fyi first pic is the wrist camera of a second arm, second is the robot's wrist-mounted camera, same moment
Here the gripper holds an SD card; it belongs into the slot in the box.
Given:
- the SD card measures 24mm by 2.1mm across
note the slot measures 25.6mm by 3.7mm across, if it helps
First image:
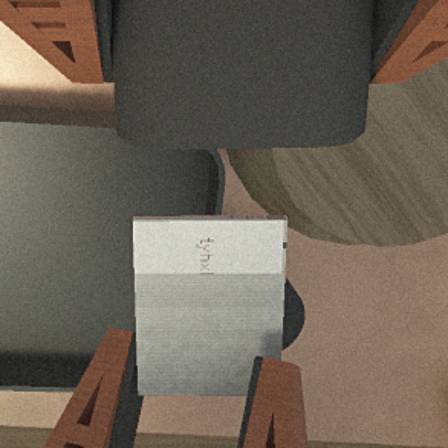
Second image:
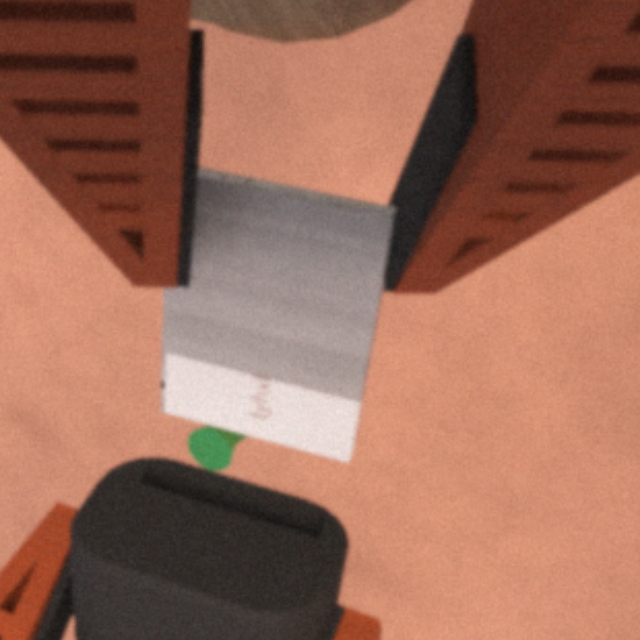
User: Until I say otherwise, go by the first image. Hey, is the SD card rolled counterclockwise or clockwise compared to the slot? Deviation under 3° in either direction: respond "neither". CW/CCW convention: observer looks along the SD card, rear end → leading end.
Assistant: neither
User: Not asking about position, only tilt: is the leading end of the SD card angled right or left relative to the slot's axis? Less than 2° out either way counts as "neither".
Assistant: neither
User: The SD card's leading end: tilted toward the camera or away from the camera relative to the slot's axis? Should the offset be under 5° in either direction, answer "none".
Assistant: none
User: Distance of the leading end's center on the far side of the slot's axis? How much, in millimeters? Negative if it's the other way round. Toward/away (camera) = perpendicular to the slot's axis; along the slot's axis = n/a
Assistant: -3
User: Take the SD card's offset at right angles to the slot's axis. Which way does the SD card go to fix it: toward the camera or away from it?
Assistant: Away from the camera, 3 mm.
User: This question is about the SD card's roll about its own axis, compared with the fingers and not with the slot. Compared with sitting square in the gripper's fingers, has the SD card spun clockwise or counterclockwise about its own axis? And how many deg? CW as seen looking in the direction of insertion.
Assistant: Clockwise, 21°
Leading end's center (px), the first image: (209, 217)
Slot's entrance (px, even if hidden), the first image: (230, 119)
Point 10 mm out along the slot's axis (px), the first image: (229, 181)
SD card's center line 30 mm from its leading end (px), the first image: (208, 383)
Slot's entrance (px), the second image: (231, 500)
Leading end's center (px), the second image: (255, 432)
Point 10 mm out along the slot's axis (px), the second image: (236, 443)
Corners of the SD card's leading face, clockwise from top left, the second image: (166, 402), (353, 453), (348, 464), (160, 412)
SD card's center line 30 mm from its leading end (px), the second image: (278, 205)
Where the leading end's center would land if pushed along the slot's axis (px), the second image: (246, 521)
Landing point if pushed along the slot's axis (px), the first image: (210, 123)
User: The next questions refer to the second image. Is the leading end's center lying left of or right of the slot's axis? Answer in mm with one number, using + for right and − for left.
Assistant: +2
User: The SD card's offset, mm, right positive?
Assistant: 2 mm
